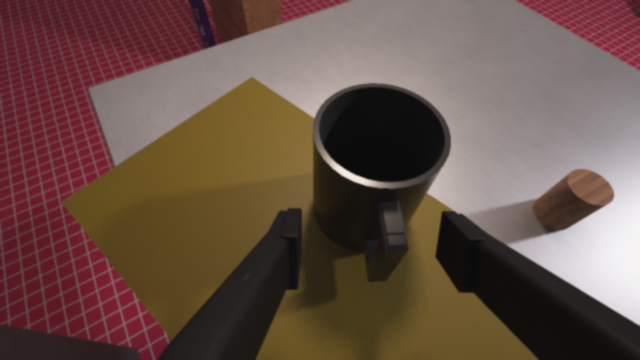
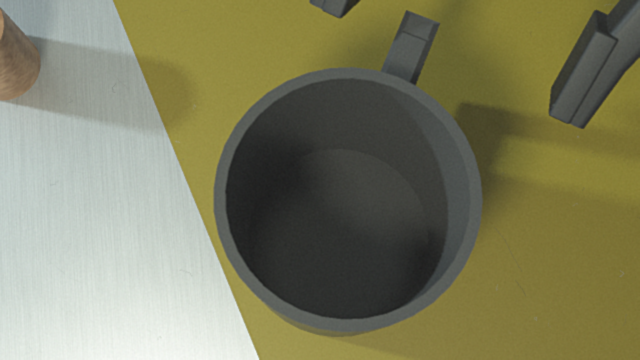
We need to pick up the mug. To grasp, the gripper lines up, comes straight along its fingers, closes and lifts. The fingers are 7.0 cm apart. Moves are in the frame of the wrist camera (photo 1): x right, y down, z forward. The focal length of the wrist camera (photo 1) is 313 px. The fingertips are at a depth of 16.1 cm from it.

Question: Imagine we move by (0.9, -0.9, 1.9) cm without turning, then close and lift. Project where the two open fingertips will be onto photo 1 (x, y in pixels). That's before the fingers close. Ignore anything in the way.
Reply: (318, 210) and (440, 212)

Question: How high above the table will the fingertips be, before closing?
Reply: 7.0 cm

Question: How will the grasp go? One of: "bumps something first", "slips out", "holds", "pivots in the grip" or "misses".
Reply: holds

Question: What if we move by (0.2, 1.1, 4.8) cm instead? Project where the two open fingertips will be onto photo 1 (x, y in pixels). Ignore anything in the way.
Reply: (308, 237) and (413, 238)

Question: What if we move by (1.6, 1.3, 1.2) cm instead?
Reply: (331, 252) and (457, 254)

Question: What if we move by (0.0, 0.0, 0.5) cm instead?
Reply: (302, 230) and (434, 233)

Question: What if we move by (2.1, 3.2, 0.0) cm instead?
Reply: (342, 294) and (478, 296)
